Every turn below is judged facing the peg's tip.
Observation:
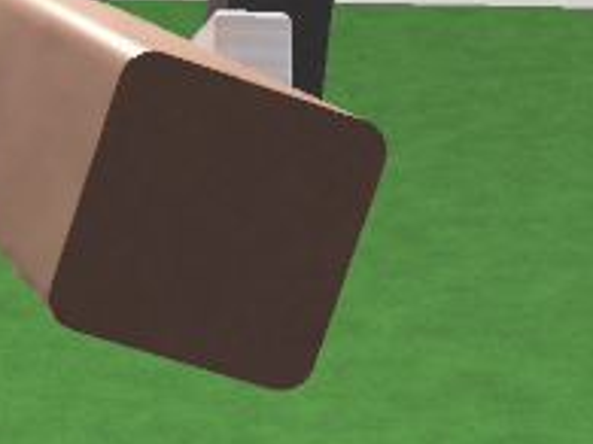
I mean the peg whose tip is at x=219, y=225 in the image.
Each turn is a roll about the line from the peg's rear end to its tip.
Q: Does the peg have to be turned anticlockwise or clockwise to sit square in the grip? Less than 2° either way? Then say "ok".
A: Anticlockwise
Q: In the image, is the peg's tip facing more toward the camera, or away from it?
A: Toward
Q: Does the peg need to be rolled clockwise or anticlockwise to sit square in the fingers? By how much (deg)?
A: Anticlockwise, 16°
